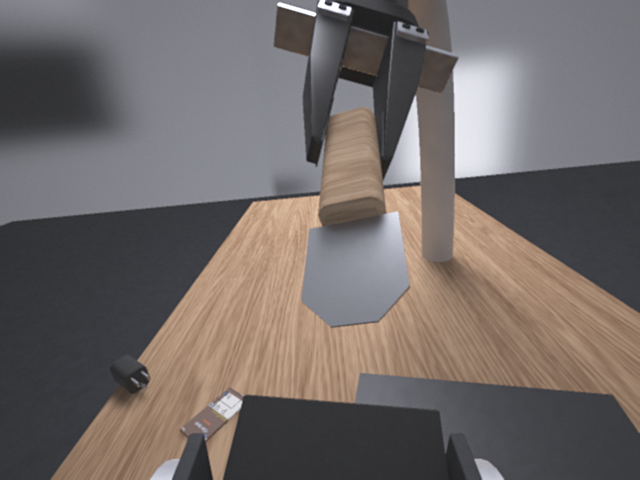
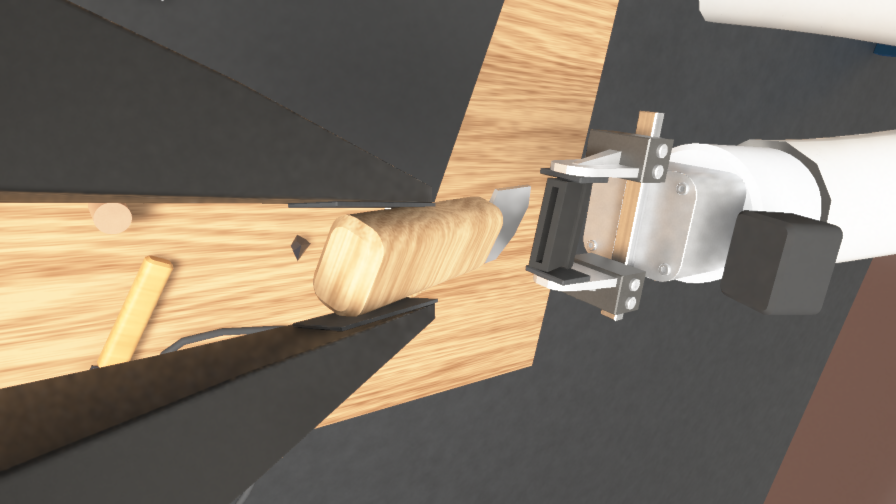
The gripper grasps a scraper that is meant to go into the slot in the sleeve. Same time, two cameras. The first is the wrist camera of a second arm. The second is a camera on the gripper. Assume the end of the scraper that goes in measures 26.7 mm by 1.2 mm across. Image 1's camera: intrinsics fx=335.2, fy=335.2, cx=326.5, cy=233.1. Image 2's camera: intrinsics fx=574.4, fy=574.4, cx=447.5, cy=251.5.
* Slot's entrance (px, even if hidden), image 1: [339, 408]
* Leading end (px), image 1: [354, 324]
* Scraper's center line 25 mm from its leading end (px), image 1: [352, 242]
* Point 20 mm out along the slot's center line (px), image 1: [345, 310]
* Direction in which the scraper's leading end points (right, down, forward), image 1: [-0.04, 0.71, -0.70]
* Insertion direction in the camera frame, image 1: [-0.09, 0.71, -0.70]
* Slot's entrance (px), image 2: [547, 225]
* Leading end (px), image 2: [520, 220]
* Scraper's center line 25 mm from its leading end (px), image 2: [489, 228]
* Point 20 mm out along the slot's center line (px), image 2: [527, 229]
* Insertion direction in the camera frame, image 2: [0.47, -0.10, 0.88]
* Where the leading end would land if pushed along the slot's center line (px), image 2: [539, 217]
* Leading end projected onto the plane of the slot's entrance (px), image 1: [351, 415]
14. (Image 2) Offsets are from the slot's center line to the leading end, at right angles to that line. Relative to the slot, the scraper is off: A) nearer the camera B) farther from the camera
B
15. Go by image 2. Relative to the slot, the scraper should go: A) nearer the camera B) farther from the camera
A
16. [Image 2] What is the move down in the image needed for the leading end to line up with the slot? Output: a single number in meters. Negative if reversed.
+0.003
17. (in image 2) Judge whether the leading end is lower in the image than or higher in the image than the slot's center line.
Higher
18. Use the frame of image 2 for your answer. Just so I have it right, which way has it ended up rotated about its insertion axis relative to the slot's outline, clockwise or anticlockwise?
Clockwise
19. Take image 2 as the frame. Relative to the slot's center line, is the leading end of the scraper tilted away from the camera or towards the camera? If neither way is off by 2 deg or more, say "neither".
neither
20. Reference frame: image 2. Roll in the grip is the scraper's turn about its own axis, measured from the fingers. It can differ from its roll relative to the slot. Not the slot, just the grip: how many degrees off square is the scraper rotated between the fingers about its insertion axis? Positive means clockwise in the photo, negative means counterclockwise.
30°
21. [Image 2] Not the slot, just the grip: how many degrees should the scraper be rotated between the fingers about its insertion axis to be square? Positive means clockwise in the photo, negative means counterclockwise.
-30°
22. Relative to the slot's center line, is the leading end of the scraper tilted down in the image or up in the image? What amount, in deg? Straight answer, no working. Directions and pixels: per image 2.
2 deg up
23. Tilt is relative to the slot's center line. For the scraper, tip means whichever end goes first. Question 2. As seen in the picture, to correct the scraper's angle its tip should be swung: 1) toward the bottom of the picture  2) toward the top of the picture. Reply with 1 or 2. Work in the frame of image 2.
1
